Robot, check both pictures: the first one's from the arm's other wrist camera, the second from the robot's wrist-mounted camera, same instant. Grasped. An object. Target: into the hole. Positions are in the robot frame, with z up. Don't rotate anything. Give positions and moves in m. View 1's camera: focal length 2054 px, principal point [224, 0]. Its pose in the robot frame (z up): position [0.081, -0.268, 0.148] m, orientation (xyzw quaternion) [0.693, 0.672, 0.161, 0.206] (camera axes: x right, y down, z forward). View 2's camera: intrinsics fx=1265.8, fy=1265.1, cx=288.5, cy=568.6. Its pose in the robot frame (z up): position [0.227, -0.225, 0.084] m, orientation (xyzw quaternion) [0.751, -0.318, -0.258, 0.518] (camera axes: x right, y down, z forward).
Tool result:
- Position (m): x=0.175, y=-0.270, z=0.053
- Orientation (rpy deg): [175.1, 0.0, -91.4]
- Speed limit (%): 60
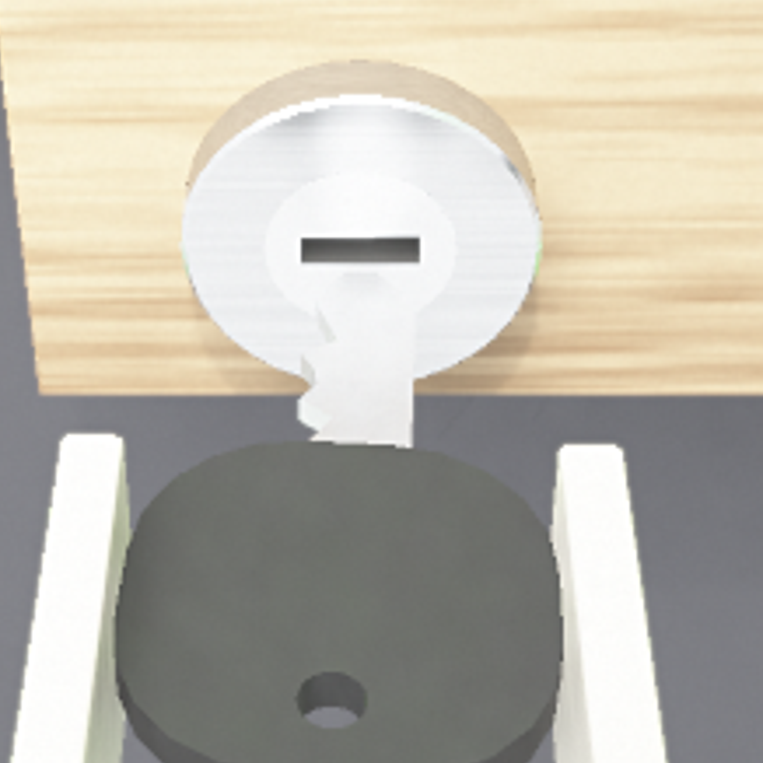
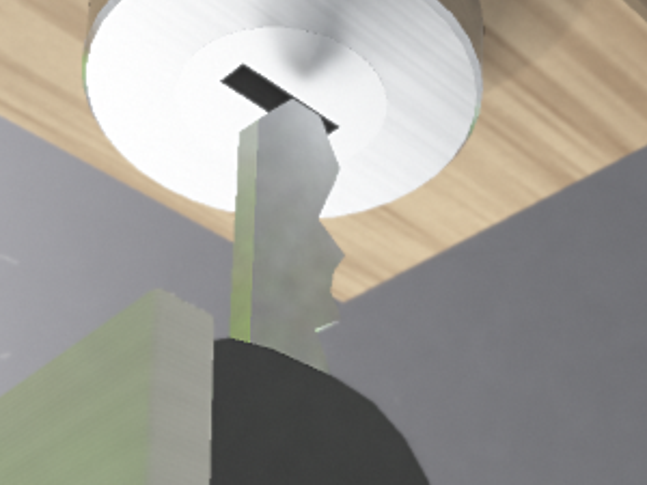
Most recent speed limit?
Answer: 60%
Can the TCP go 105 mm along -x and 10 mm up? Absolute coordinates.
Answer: x=0.070, y=-0.270, z=0.063
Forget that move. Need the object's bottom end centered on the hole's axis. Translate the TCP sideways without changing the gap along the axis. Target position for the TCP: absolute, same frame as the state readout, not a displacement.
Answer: x=0.173, y=-0.270, z=0.053
